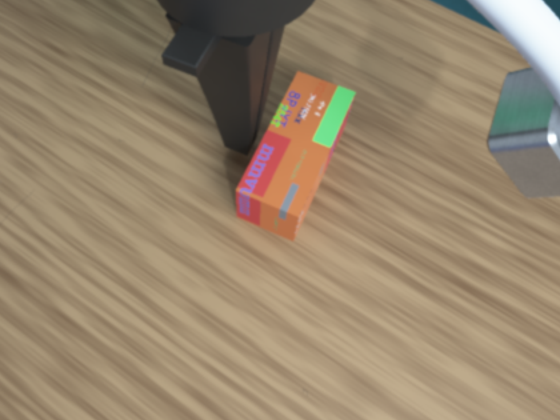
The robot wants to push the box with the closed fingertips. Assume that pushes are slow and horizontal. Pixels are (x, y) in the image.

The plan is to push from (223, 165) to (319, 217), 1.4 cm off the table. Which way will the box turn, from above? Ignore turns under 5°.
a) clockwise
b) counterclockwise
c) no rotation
b
